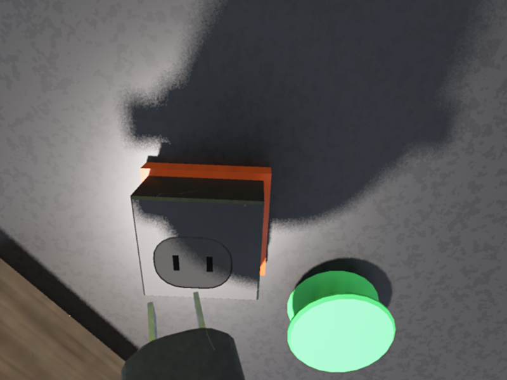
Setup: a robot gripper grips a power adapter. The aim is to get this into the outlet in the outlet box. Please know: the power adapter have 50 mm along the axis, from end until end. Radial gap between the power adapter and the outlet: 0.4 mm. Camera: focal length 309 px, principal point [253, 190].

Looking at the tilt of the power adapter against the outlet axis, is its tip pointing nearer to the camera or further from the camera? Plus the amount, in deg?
4° nearer
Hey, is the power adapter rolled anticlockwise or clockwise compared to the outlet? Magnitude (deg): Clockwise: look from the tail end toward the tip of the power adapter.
1° anticlockwise
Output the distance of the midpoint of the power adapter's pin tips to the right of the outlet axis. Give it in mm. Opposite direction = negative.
-1.8
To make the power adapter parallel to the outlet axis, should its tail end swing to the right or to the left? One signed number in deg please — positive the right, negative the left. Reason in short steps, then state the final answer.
Tip at [174, 303]
20 mm back along its center line: [182, 371]
If it were straight, that would be at [152, 366]
The difference has a component of 30.4 px to the right
At about 4.24 px/mm, that's 30.4 / 4.24 = 7.2 mm
Its tail end leans asin(7.2 / 20) = 21° that way, so its tip points to the left
Final answer: -21
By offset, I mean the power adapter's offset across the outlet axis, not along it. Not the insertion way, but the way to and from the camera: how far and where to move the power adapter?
6.0 mm farther from the camera
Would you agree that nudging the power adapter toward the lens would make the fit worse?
Yes
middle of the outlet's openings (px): [192, 263]
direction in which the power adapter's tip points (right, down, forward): [-0.30, -0.54, 0.78]
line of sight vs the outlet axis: 39°
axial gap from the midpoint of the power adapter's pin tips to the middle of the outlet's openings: 26.3 mm
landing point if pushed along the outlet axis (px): [192, 249]
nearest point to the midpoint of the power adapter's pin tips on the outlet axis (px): [175, 318]
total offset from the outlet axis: 6.3 mm
